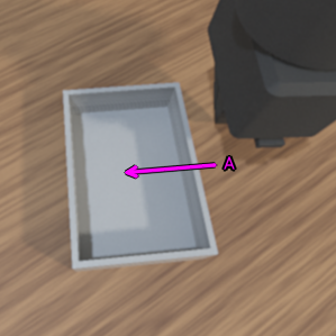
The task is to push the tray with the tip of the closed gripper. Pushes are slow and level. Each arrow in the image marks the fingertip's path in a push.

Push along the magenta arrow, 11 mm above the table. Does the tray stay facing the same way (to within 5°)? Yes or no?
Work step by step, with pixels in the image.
The push goes from (214, 165) to (127, 172).
In the image, it goes mostly left.
The center of mass is at (129, 174).
The push's line passes through the center of mass.
Pushing left, through the center of mass, slides it with almost no turn.
Answer: Yes
